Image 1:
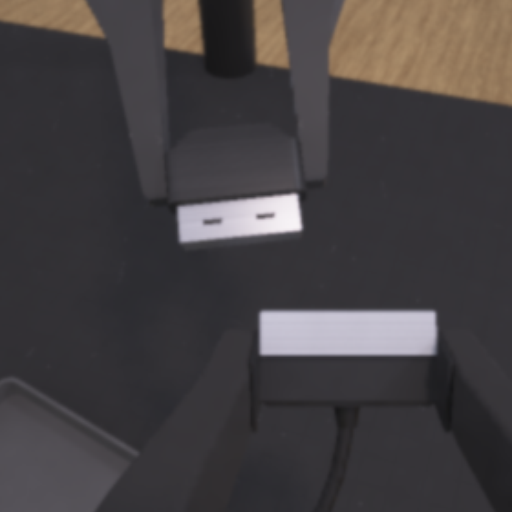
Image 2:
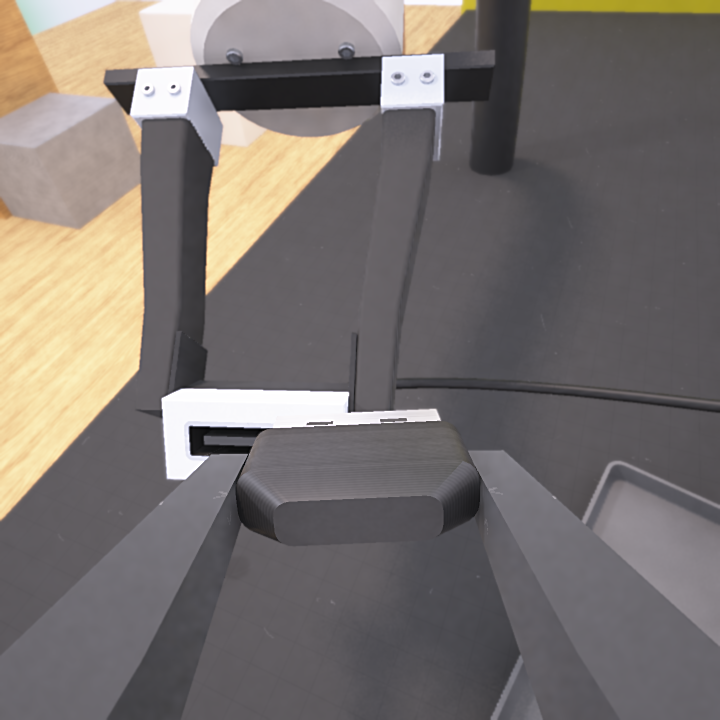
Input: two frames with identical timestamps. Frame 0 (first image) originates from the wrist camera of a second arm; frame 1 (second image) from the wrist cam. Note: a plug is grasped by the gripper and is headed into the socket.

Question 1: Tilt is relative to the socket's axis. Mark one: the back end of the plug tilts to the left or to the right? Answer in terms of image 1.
left
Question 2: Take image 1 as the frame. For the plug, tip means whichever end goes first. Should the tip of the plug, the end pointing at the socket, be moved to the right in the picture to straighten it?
No
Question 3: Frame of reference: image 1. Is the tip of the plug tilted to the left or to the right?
The tip is tilted to the right.
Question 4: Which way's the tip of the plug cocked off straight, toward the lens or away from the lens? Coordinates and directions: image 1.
Toward
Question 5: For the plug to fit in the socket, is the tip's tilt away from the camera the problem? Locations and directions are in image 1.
No
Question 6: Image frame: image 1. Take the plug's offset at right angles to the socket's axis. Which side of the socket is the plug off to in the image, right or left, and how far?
Left, 27.8 mm
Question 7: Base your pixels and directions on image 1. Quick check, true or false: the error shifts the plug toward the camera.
True
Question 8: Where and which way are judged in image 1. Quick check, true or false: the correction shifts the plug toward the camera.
False
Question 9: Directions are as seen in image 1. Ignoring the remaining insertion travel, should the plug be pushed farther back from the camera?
Yes.
